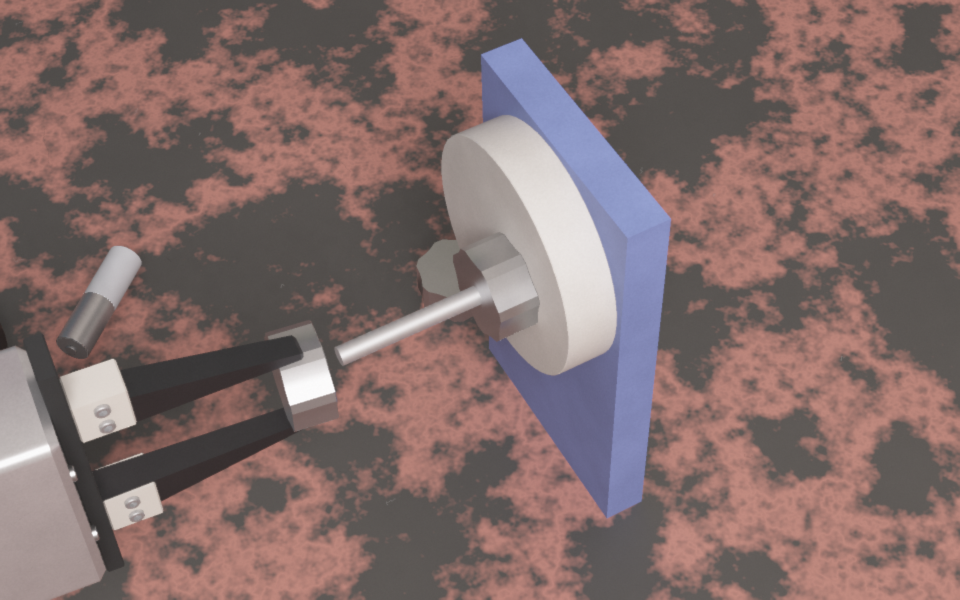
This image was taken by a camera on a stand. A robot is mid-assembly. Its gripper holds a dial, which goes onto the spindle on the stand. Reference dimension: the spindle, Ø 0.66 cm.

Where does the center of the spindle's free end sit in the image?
(338, 356)
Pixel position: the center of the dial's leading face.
(323, 368)
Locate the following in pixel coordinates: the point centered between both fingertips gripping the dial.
(305, 380)
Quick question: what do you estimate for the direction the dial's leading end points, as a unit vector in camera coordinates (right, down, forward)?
[0.94, -0.28, 0.20]
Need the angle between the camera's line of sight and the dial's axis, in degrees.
84°
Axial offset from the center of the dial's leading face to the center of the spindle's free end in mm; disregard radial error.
5.7 mm
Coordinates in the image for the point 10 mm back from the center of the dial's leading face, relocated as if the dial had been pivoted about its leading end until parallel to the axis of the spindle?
(295, 381)
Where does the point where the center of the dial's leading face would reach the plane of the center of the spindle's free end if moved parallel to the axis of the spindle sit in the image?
(339, 361)
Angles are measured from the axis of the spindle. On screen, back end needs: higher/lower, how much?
Lower, 7°
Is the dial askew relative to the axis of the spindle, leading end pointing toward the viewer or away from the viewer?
Toward
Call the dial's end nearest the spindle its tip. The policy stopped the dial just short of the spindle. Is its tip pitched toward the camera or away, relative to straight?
Its tip is pitched toward the camera.
